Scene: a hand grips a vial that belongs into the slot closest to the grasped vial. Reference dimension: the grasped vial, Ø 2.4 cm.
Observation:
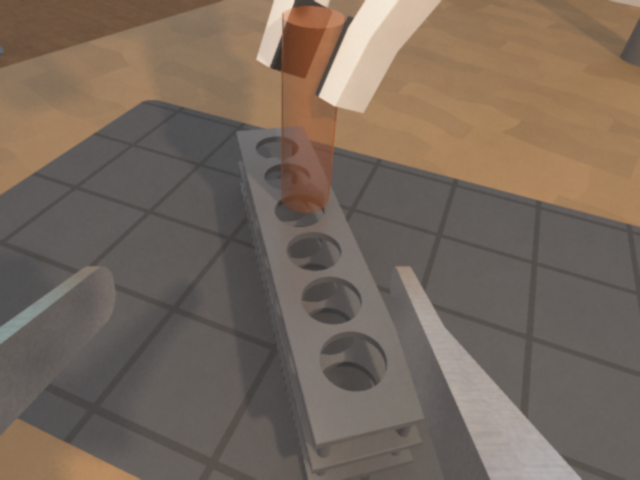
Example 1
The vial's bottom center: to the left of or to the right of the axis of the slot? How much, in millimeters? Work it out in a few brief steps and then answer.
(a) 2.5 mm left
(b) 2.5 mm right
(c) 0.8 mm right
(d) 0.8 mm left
Bottom at (305, 198), slot at (299, 210)
Gap along the axis ≈ 1.7 mm
Pushed straight in, it lands at (304, 201)
Its miss has a component of 5.0 px to the right
Scale that way ≈ 1.99 px/mm
Offset = 5.0 / 1.99 = 2.5 mm
Final answer: b
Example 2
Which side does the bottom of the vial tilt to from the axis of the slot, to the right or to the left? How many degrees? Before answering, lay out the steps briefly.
Bottom at (305, 198)
50 mm back along its center line: (309, 108)
If it were straight, that would be at (308, 107)
The difference has a component of 0.6 px to the right
At about 2.32 px/mm, that's 0.6 / 2.32 = 0.3 mm
Its rear end leans asin(0.3 / 50) = 0° that way
Final answer: 0°
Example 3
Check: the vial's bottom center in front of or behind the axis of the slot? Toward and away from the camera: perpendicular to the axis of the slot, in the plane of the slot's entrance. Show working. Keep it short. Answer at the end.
Bottom at (305, 198), slot at (299, 210)
Gap along the axis ≈ 1.7 mm
Pushed straight in, it lands at (304, 201)
Its miss has a component of 9.0 px away from the viewer
Scale that way ≈ 1.27 px/mm
Offset = 9.0 / 1.27 = 7.1 mm
Final answer: behind
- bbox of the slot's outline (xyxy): [274, 194, 324, 227]
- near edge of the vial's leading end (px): (304, 212)
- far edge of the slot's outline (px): (300, 194)
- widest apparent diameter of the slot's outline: 50 px
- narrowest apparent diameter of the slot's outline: 32 px
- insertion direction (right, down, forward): [-0.06, 0.72, 0.69]
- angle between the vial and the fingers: 27°
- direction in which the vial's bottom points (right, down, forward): [-0.06, 0.72, 0.69]
